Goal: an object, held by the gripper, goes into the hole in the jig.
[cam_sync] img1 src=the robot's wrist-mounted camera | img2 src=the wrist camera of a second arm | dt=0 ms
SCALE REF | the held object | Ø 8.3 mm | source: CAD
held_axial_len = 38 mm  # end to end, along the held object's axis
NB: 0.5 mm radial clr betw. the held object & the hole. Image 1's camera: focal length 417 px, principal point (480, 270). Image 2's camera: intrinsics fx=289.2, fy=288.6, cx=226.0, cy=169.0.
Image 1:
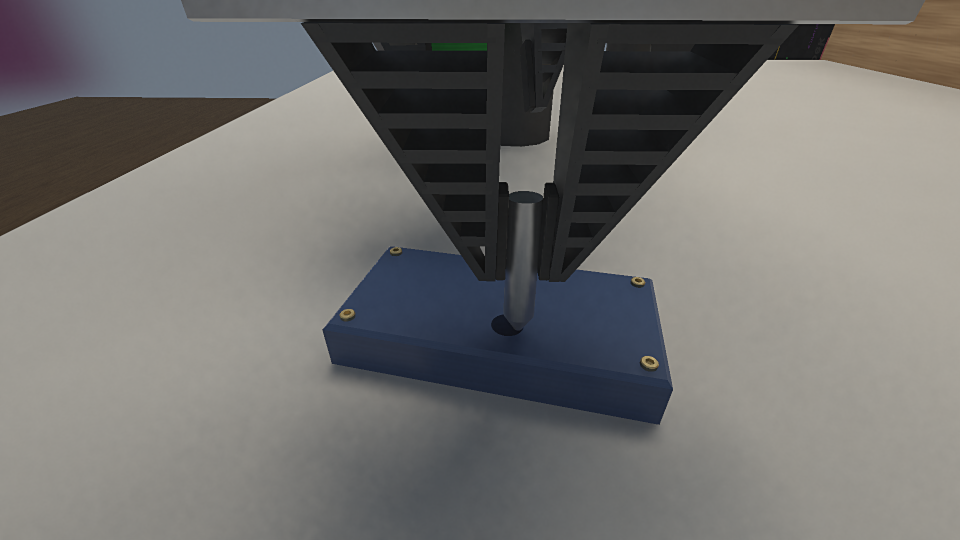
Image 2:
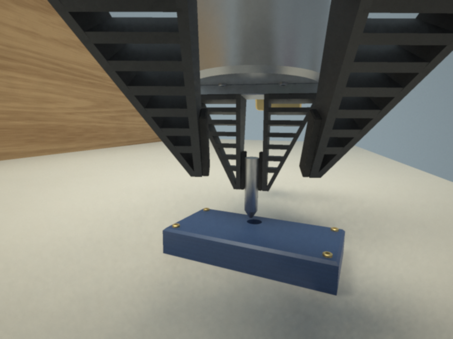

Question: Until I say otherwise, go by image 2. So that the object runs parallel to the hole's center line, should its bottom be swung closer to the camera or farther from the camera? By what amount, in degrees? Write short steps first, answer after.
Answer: If it were straight, the object would be seen about 72° from end-on
It's seen about 68° from end-on
Its upper end leans 72 - 68 = 4° closer to the camera, so its bottom points farther from the camera
Answer: closer, 4°

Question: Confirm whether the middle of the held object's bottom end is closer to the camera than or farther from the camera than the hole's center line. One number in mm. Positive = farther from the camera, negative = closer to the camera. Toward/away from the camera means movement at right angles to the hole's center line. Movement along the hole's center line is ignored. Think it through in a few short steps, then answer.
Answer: Image 2: bottom at (250, 217), hole at (254, 221)
Image 1: bottom at (517, 327), hole at (507, 324)
Let g be the gap along the axis, d the offset away from image 2's camera, and s the offset to the right in image 2
s ≈ -2.3 mm
In image 2 it looks 2.7 mm out along the axis: 0.95 g + 0.33 d = 2.7
In image 1 it looks -0.7 mm out along the axis: 0.75 g - 0.65 d - 0.13 s = -0.7
Solving: g = 1.6 mm, d = 3.4 mm
Answer: 3.4

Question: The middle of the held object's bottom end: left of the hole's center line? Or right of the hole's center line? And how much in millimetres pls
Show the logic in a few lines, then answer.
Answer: Bottom at (250, 217), hole at (254, 221)
Gap along the axis ≈ 1.6 mm
Pushed straight in, it lands at (250, 219)
Its miss has a component of 3.7 px left
Scale that way ≈ 1.6 px/mm
Offset = 3.7 / 1.6 = 2.3 mm
Answer: left, 2.3 mm

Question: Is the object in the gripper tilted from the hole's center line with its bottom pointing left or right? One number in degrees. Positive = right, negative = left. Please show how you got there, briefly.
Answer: Bottom at (250, 217)
30 mm back along its center line: (251, 171)
If it were straight, that would be at (252, 170)
The difference has a component of 0.3 px left
At about 1.64 px/mm, that's 0.3 / 1.64 = 0.2 mm
Its upper end leans asin(0.2 / 30) = 0° that way
Answer: 0
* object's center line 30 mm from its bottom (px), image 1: (523, 229)
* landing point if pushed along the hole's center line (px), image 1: (517, 332)

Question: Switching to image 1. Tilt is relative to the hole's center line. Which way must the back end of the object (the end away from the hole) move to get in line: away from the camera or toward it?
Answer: Toward it

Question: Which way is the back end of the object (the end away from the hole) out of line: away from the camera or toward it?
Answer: Away from the camera

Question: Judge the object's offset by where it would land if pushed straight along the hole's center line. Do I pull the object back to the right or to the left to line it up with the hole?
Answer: left

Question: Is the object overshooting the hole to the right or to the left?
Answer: right

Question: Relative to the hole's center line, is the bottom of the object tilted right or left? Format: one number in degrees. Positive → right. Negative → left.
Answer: 1
